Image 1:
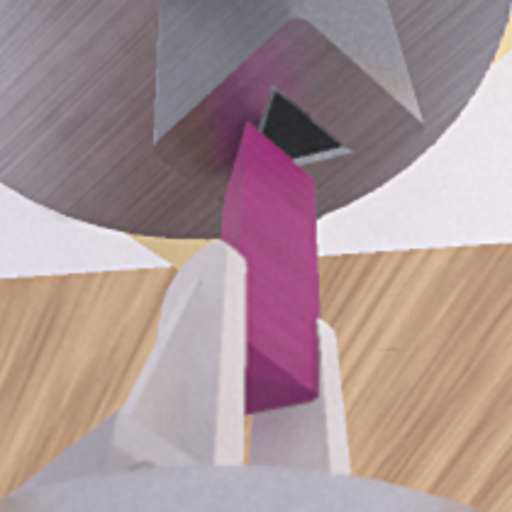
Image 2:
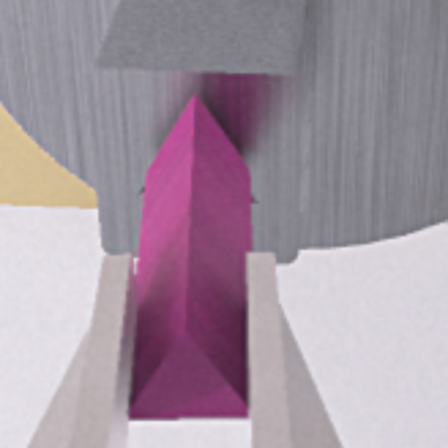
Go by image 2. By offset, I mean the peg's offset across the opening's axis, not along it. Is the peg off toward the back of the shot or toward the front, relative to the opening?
Toward the front
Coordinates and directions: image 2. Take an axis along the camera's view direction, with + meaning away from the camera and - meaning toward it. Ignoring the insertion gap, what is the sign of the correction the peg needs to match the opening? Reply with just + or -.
+
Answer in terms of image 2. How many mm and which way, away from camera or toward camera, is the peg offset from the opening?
6.1 mm toward the camera.
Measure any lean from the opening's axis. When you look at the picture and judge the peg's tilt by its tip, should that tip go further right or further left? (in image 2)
The tip should go further right.
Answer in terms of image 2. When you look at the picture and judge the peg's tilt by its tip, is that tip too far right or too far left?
The tip is too far left.
